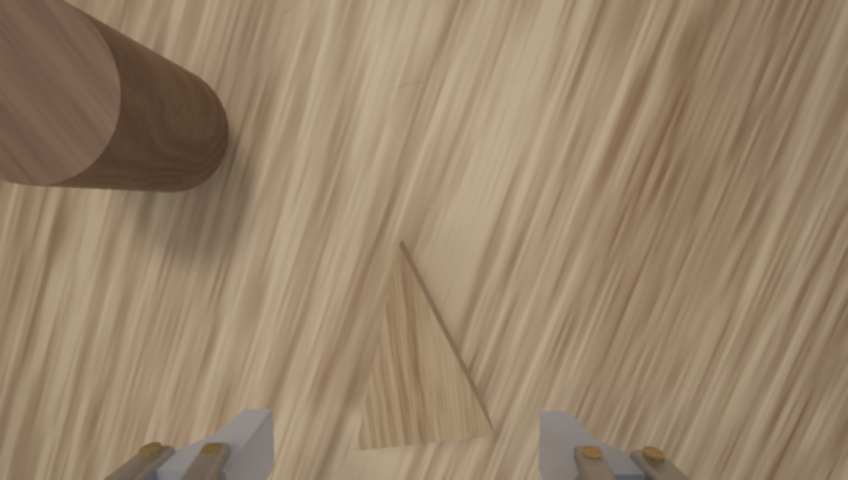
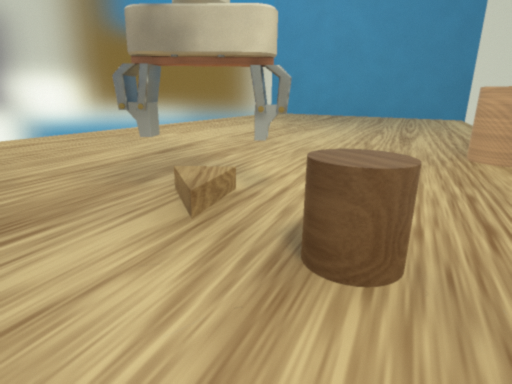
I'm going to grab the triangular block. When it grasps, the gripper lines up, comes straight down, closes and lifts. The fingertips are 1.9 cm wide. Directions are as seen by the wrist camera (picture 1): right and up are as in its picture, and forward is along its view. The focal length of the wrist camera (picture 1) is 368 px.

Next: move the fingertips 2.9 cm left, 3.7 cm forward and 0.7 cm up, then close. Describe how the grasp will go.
A finger hits the triangular block on the way in.
